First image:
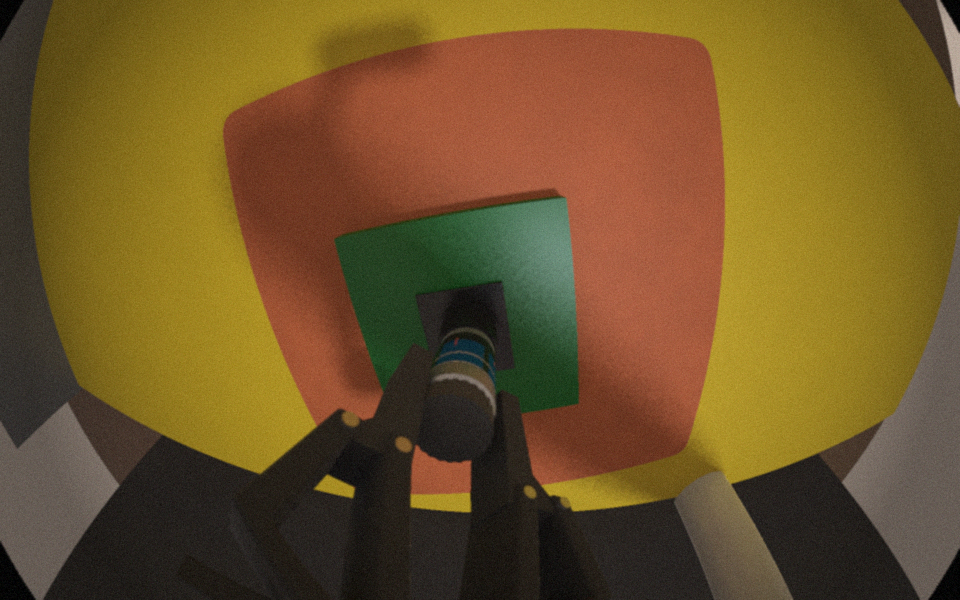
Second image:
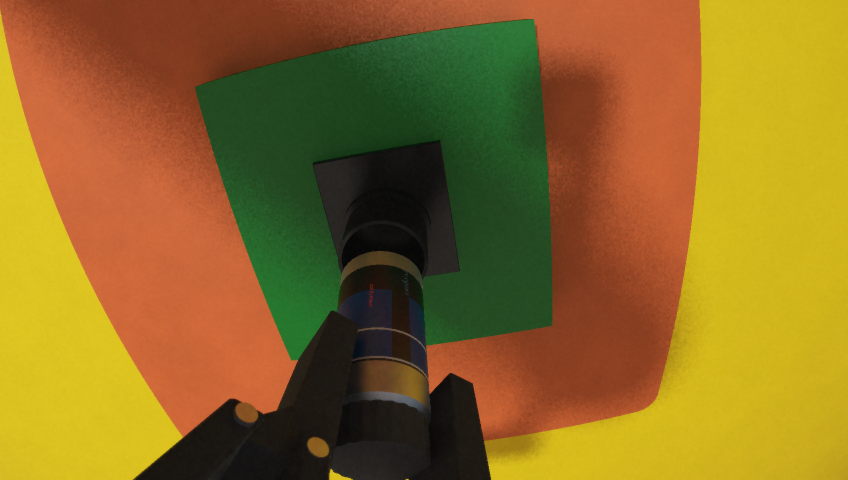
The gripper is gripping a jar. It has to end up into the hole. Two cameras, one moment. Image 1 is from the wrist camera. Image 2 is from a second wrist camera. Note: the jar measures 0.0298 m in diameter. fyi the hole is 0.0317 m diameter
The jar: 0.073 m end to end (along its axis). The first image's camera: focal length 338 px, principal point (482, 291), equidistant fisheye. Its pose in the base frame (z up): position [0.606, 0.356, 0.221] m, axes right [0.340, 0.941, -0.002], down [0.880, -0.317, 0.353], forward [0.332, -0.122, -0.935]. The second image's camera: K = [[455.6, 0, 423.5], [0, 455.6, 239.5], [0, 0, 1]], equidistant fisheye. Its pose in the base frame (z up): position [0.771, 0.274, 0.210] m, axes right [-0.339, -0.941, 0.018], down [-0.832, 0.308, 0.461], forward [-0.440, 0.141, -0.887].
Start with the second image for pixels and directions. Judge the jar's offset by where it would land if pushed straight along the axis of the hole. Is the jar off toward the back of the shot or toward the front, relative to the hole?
Toward the back

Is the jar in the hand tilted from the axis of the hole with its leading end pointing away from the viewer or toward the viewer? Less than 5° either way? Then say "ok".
toward

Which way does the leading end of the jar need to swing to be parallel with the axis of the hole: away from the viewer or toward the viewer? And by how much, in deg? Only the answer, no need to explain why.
away, 10°

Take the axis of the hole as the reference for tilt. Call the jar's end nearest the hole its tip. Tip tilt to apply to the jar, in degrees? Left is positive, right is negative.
-3°
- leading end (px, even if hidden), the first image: (466, 353)
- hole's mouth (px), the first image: (467, 352)
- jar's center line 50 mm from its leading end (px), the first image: (457, 398)
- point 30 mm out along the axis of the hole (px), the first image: (464, 384)
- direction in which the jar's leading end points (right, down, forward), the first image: [0.03, -0.18, 0.98]
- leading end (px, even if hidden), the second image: (381, 278)
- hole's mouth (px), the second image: (382, 261)
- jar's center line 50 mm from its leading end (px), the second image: (378, 393)
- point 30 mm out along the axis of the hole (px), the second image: (377, 308)
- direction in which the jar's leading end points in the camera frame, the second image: [-0.05, -0.61, 0.79]
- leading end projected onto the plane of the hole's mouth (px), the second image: (382, 269)
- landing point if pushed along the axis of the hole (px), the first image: (467, 346)
